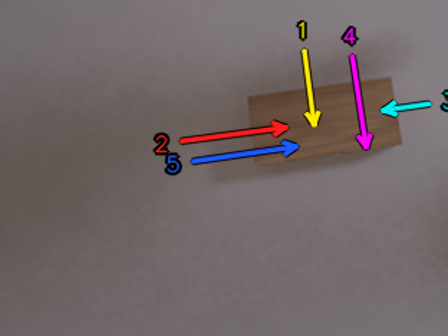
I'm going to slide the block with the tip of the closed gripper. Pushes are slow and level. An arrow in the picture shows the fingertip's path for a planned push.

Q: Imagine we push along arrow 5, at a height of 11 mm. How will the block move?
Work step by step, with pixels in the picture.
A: The push goes from [193, 161] to [295, 146].
In the picture, it goes mostly right.
The center of mass is at [324, 121].
The push's line passes below the center of mass.
Pushing right, below the center of mass, turns it counterclockwise.
Answer: It slides, and turns counterclockwise by about 10° (seen from above).
